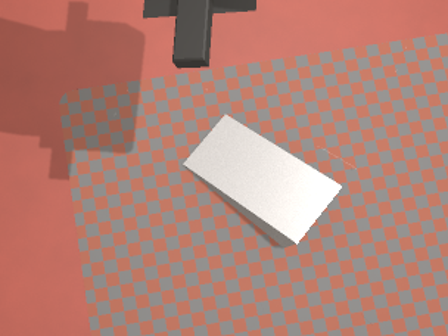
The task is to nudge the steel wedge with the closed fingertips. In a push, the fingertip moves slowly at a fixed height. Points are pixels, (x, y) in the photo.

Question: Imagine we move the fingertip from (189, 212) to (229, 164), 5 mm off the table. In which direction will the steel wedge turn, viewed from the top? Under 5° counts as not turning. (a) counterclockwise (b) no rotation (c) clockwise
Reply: c
